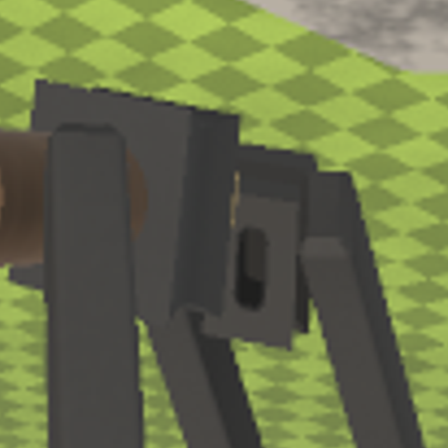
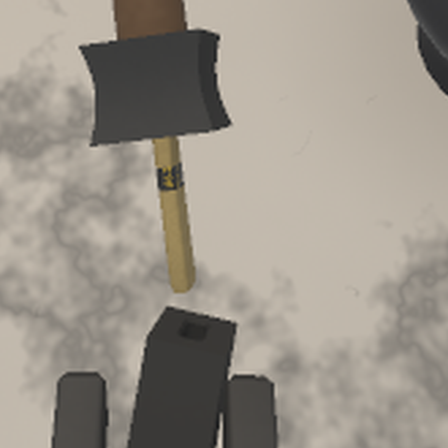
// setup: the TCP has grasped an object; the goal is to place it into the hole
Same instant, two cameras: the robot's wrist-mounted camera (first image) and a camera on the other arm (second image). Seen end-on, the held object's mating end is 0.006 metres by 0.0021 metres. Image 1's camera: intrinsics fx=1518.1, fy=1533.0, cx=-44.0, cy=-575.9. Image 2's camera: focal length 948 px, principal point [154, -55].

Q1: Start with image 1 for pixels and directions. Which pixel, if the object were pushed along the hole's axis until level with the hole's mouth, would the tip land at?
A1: [229, 193]
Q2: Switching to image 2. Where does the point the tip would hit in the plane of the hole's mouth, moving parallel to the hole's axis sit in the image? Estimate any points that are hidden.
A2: [180, 309]
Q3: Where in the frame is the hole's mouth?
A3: [194, 329]
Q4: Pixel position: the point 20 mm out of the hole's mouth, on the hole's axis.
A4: [227, 139]
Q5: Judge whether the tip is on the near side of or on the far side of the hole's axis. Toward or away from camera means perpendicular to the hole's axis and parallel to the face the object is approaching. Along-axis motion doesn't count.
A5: Far side
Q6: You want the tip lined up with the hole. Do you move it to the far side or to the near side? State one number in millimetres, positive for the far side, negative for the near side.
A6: -6.0
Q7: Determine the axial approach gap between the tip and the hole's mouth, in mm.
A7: 2.3
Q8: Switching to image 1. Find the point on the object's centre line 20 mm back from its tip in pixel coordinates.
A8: [139, 196]
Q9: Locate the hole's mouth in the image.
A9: [251, 268]
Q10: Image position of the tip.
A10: [227, 196]
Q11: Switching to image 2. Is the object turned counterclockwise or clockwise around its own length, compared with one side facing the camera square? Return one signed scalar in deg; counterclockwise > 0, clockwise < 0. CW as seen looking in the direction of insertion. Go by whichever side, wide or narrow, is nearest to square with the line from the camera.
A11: -12
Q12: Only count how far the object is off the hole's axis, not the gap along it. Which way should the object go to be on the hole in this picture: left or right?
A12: right
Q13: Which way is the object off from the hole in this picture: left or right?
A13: left
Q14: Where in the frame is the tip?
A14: [184, 288]
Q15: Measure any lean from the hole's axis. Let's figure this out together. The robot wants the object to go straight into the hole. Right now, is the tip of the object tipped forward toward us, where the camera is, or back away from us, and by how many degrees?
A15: Forward toward us, 4 degrees.
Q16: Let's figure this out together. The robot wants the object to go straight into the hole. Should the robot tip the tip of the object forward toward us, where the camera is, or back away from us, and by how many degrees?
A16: Back away from us, 4 degrees.
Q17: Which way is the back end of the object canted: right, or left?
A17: It's canted left.
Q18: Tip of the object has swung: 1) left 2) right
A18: 2
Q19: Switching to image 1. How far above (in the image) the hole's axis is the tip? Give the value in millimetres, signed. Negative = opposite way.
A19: 6.1
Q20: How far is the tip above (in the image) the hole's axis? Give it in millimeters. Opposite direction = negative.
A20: 6.1
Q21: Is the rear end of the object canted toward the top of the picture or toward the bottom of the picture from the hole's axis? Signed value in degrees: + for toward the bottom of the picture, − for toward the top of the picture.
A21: -4
